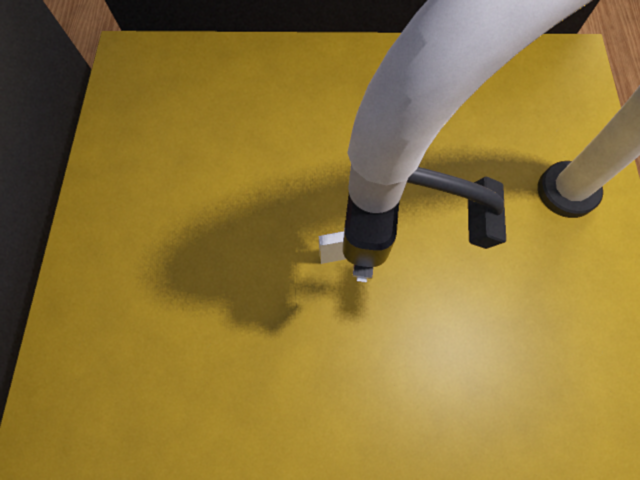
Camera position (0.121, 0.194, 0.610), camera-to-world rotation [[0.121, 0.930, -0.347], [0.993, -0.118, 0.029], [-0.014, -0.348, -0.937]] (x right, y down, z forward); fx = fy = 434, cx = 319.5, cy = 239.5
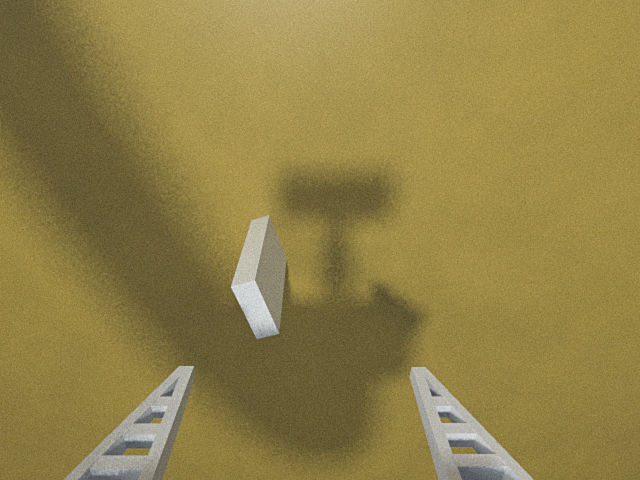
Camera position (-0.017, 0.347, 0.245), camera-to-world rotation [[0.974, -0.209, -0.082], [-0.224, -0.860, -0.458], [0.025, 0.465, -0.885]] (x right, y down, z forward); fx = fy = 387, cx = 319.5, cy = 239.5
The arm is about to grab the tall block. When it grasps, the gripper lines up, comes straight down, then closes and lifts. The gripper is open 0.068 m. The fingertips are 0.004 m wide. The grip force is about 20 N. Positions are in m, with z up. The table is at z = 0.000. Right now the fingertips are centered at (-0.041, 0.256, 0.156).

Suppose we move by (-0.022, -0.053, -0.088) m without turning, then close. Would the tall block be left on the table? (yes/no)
yes

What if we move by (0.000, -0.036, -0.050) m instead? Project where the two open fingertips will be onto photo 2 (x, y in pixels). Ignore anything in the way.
(251, 344) and (395, 345)

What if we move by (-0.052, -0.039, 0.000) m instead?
(101, 471) and (285, 470)

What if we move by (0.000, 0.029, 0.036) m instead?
(91, 409) and (435, 408)

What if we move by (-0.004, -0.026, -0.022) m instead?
(223, 376) and (395, 376)
